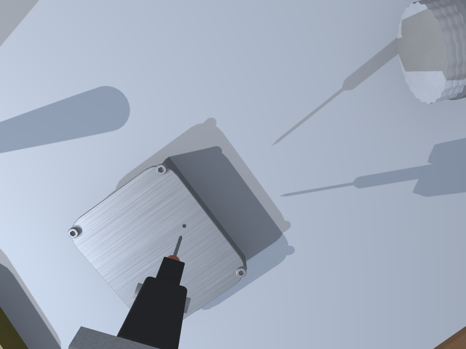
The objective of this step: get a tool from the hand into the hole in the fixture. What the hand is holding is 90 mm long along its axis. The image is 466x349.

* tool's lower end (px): (181, 235)
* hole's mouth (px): (184, 225)
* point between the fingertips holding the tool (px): (164, 289)
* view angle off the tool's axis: 23°
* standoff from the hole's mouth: 21.5 mm
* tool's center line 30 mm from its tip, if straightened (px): (175, 257)
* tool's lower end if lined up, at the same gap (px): (181, 238)
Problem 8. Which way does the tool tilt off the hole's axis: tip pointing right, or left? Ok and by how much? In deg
right, 1°
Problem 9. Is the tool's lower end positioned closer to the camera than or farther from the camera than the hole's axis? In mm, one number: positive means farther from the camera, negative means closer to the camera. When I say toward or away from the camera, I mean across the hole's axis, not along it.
-1.8
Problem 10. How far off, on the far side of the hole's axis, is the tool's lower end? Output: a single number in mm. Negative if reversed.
-1.8
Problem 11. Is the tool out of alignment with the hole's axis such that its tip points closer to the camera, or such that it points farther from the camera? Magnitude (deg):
closer, 1°
